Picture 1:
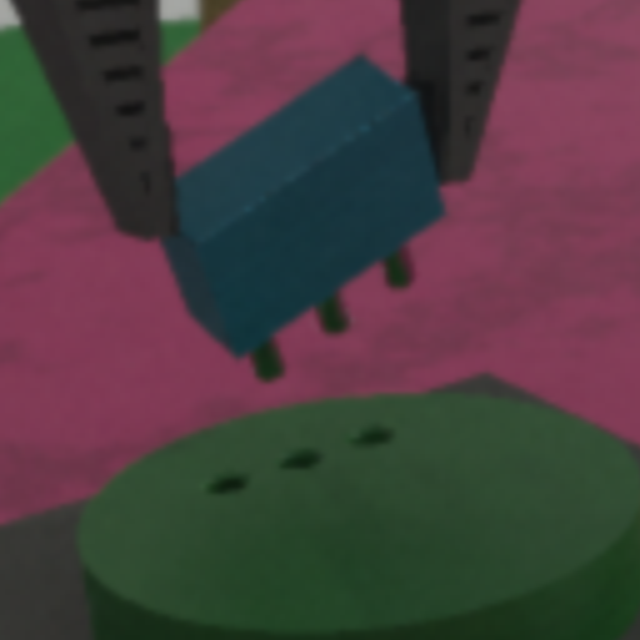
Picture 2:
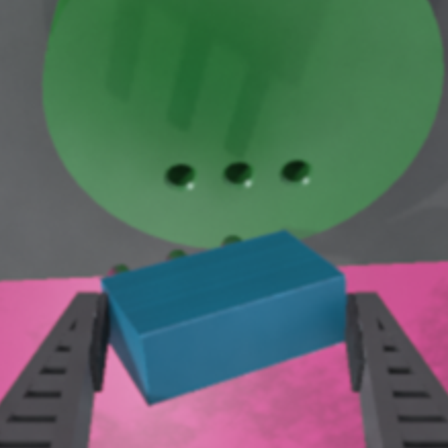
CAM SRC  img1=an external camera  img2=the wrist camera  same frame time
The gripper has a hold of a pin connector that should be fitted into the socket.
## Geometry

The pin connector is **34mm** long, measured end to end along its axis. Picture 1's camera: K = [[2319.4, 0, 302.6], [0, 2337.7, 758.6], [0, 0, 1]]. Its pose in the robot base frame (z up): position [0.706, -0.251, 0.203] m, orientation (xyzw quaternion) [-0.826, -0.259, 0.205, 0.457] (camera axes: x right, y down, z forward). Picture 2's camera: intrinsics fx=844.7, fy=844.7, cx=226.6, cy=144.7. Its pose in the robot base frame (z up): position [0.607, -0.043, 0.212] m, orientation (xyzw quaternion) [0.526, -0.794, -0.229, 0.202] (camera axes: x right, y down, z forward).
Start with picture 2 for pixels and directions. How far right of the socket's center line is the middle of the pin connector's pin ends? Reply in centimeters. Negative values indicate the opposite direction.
-1.42
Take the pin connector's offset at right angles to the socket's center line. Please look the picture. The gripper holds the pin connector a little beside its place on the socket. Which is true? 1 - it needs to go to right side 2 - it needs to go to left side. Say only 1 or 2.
1
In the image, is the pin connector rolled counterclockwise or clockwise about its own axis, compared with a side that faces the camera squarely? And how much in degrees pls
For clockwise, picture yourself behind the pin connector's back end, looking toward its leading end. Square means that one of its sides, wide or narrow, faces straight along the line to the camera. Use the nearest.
33.0 degrees clockwise
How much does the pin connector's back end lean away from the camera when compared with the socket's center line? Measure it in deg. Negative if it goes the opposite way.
-17.1
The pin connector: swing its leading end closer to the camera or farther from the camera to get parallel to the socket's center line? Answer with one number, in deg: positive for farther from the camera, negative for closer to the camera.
-17.1
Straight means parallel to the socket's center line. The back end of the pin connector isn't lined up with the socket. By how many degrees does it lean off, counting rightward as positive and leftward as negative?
+20.9°
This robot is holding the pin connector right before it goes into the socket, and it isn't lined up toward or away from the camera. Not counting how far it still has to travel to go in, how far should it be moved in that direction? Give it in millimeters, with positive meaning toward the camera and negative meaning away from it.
+8.9 mm
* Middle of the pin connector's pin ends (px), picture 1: [336, 324]
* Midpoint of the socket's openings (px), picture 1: [298, 459]
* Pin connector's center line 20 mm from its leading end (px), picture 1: [304, 223]
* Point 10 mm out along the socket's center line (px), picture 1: [291, 393]
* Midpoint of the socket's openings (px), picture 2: [239, 175]
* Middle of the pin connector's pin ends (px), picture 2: [176, 260]
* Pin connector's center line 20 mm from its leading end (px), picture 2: [216, 302]
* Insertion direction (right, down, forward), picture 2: [-0.08, -0.58, 0.81]
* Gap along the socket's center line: 1.40 cm
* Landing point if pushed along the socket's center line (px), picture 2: [174, 214]
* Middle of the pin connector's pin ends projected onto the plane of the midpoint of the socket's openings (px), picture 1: [345, 414]
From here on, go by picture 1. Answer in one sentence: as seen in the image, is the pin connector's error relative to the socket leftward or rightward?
Its error is rightward.
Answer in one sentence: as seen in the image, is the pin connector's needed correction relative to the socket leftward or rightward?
Its needed correction is leftward.
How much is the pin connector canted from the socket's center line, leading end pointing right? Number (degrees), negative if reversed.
9.1
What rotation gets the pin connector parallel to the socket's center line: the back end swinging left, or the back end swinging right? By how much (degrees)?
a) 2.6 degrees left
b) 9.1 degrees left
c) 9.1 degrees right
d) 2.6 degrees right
c
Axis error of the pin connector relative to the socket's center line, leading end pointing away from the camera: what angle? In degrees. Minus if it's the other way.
25.3
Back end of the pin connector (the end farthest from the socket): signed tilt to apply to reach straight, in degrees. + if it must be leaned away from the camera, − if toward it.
25.3°
